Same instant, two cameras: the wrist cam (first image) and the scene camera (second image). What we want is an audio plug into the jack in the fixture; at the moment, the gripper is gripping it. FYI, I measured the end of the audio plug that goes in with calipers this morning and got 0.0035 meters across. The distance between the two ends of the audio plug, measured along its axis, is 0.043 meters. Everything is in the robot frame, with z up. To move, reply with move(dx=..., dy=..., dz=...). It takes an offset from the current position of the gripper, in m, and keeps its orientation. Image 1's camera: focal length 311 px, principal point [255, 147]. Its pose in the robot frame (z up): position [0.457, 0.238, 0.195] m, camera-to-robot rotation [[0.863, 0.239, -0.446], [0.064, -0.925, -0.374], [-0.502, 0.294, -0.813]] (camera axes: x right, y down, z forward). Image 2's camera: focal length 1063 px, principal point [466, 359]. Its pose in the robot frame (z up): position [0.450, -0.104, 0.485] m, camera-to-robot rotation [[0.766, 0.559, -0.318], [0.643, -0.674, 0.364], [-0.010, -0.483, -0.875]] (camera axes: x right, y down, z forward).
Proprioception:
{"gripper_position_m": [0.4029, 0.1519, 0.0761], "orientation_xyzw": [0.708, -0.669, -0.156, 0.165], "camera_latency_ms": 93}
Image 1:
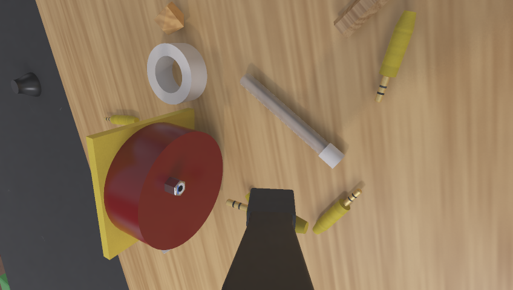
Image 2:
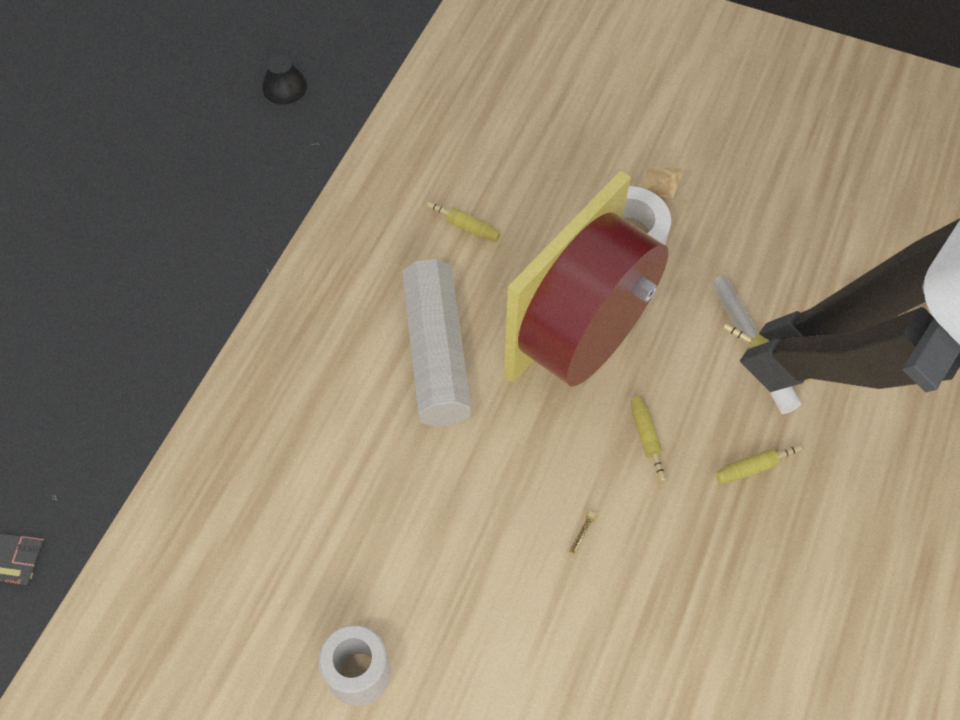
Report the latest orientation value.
[0.708, -0.669, -0.156, 0.165]
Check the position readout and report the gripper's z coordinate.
0.0761 m
